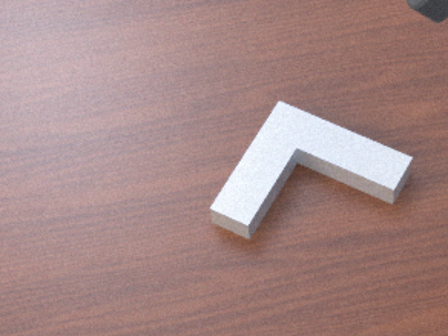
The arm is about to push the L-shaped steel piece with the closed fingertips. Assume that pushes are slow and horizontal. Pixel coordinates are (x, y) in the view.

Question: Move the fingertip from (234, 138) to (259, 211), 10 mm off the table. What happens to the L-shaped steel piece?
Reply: It slides, and turns counterclockwise by about 30° (seen from above).
